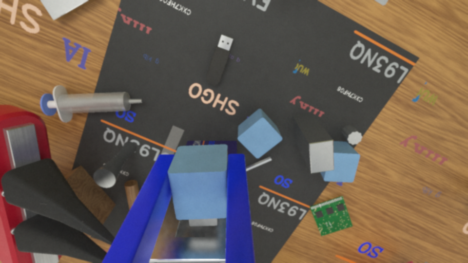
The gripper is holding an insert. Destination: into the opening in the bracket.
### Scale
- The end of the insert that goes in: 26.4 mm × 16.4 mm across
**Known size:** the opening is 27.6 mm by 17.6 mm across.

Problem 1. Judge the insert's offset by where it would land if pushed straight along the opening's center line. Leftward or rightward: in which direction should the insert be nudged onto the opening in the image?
Leftward
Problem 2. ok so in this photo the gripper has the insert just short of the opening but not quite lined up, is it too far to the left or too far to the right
too far to the right
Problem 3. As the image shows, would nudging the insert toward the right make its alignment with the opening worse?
Yes
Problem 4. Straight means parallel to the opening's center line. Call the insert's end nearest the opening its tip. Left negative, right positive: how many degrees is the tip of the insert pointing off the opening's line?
2°
